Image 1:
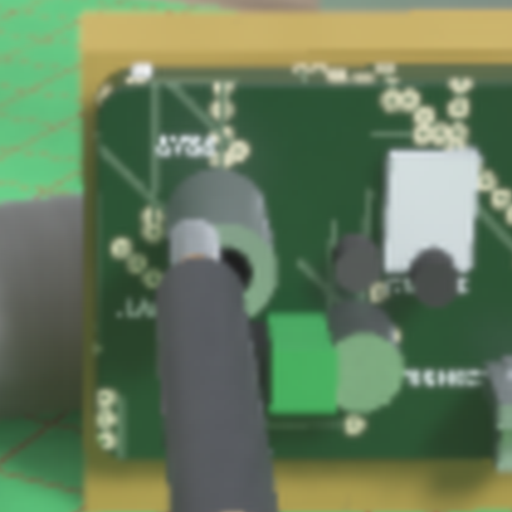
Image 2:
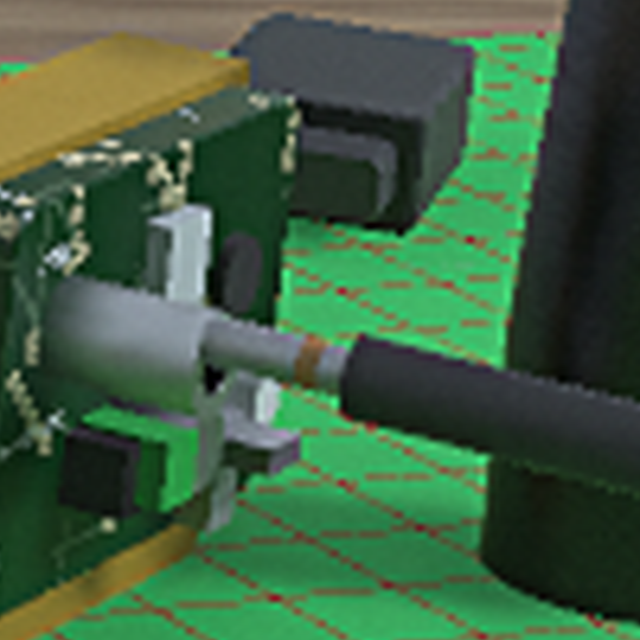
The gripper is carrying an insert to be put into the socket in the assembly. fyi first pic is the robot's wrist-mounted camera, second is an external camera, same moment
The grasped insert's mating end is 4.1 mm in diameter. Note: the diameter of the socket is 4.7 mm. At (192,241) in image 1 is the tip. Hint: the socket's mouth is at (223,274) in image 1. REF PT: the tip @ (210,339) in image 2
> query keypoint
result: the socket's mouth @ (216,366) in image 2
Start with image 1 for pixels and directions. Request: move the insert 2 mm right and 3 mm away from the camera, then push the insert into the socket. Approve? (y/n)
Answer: Yes. It's already straight, so go ahead.
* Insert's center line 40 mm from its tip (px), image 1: (217,454)
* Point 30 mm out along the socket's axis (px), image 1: (245,428)
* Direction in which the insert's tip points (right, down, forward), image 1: [0.00, -0.54, 0.84]
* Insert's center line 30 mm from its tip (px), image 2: (564,430)
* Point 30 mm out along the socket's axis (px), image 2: (568,458)
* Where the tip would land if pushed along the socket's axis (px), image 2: (206,338)
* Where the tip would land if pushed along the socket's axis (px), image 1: (192,239)
